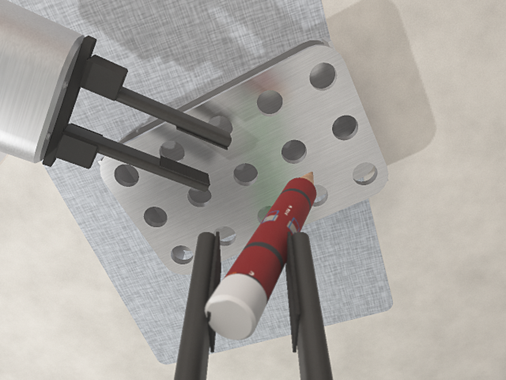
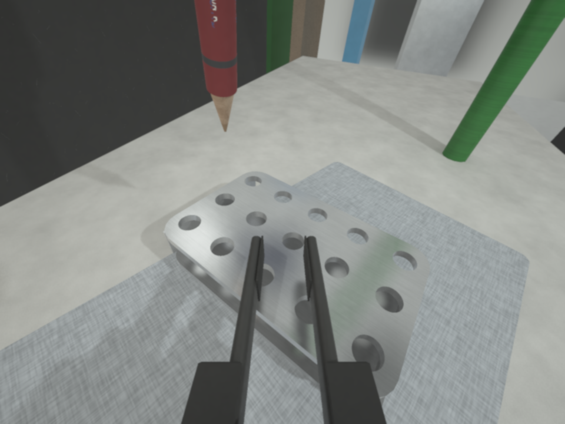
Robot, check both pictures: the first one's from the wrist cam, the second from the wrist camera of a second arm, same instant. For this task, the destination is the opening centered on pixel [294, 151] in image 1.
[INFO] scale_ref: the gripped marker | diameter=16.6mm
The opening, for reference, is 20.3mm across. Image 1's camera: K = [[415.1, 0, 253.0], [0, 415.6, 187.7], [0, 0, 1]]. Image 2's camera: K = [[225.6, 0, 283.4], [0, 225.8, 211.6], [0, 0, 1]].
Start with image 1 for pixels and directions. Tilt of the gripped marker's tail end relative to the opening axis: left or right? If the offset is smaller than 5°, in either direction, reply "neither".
left
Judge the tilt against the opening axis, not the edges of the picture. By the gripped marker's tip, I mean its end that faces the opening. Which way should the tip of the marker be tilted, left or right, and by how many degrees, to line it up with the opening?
Left, 16 degrees
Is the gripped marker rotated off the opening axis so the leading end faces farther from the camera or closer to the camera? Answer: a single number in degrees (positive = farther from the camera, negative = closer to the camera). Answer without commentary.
8
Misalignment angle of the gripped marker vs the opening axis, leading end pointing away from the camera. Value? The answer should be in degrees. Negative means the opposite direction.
8
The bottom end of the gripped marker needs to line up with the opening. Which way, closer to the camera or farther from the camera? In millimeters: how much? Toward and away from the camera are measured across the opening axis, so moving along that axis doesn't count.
farther, 18.6 mm
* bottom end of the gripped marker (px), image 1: (311, 172)
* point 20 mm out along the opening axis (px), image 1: (296, 161)
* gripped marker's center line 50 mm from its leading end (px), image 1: (291, 208)
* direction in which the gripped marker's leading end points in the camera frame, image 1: [0.31, -0.37, 0.88]
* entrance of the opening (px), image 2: (256, 218)
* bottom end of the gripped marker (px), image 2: (225, 131)
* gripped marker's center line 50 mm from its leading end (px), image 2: (219, 48)
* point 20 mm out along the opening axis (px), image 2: (256, 202)
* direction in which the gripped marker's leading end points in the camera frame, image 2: [-0.16, 0.48, 0.86]
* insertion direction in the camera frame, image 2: [-0.07, 0.72, 0.69]
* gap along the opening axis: 89.3 mm
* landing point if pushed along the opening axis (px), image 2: (235, 223)
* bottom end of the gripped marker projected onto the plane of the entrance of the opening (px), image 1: (297, 127)
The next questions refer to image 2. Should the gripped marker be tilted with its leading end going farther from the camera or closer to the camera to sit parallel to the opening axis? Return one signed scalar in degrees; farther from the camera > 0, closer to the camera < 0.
-18
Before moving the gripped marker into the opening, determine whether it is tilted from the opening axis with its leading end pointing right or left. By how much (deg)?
left, 3°
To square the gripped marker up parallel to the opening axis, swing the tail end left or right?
left
